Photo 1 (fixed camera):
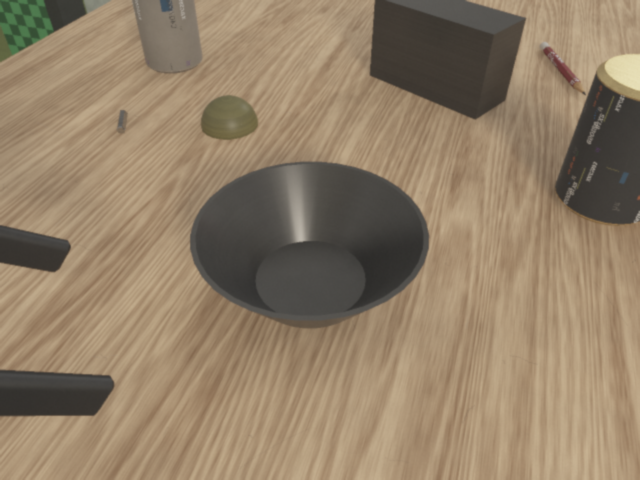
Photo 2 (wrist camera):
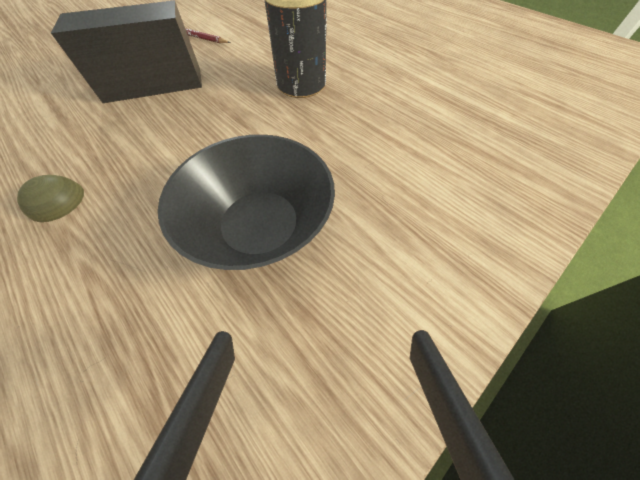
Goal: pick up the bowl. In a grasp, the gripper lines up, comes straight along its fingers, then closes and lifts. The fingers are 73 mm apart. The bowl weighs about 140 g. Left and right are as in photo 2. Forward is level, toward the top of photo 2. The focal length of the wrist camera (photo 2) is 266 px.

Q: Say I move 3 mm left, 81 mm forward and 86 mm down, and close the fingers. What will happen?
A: A finger hits the bowl on the way in.

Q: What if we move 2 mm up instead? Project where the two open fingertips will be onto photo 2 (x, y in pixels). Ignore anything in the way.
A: [233, 344] and [410, 343]

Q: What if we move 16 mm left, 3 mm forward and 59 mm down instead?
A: [236, 356] and [355, 356]

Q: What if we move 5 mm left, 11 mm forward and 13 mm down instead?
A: [234, 326] and [386, 326]

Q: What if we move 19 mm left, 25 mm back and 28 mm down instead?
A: [201, 414] and [360, 413]

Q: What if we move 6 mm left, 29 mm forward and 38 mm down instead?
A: [251, 304] and [373, 303]

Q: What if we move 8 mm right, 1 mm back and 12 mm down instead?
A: [259, 351] and [419, 350]

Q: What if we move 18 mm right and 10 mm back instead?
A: [276, 372] and [459, 371]
